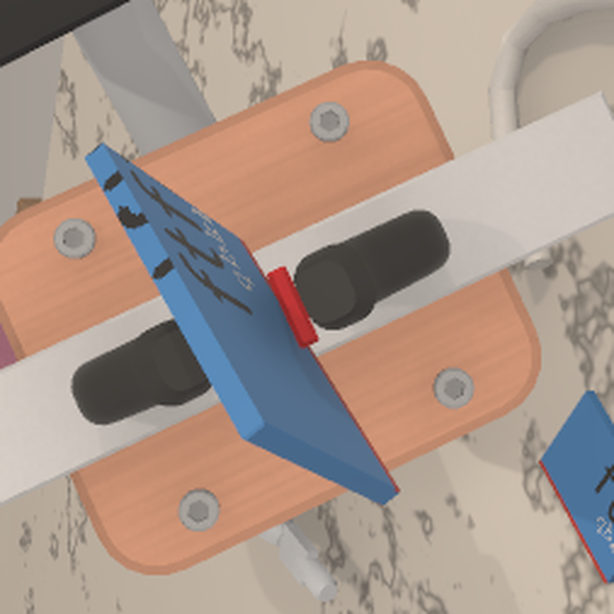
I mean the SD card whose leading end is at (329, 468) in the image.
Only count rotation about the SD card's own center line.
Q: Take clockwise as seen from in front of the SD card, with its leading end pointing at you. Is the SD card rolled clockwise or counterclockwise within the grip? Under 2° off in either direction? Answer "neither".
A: Counterclockwise
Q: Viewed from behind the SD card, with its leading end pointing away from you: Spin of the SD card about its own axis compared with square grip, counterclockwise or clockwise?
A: Clockwise
